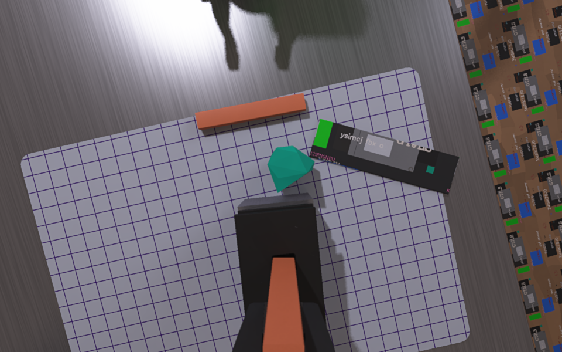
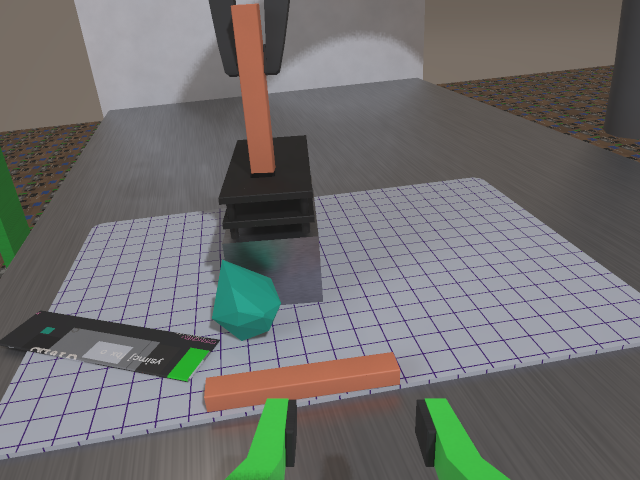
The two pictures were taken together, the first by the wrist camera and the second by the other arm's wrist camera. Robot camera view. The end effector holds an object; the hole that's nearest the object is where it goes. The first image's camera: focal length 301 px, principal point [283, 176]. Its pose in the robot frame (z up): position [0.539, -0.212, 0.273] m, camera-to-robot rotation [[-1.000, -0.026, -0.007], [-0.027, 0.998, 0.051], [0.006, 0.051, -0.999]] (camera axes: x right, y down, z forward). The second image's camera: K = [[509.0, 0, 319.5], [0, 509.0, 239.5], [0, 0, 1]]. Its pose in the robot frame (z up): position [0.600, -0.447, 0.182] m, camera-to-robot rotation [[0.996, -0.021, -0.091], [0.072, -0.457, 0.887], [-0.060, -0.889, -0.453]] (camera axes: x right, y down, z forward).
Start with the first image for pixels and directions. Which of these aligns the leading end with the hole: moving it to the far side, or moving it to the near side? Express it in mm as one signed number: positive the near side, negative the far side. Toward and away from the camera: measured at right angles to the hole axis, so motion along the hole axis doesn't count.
+1
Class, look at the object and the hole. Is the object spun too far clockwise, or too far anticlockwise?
clockwise
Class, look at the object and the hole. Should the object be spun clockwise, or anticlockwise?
anticlockwise
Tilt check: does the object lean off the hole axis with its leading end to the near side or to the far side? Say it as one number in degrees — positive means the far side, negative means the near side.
0
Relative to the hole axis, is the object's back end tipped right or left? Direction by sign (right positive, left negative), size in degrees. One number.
0
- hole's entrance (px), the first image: [284, 262]
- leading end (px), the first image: [283, 265]
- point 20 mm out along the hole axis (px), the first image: [284, 274]
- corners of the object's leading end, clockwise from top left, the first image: [272, 257], [294, 257], [294, 272], [272, 272]
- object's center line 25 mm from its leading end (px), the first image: [283, 279]
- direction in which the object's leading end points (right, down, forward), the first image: [0.00, -0.04, 1.00]
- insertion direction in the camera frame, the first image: [-0.01, -0.05, 1.00]
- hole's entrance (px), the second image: [263, 174]
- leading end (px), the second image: [263, 170]
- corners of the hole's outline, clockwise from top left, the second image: [251, 172], [275, 170], [274, 176], [250, 178]
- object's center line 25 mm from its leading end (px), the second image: [259, 131]
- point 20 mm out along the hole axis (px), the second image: [259, 143]
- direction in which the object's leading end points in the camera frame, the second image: [0.05, 0.89, 0.46]
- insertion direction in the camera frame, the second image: [0.06, 0.89, 0.45]
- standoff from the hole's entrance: 2 mm
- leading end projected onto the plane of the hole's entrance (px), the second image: [263, 173]
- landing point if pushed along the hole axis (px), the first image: [283, 263]
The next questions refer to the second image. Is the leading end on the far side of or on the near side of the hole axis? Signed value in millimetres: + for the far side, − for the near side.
+1
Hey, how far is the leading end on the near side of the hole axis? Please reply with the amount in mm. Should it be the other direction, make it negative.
-1
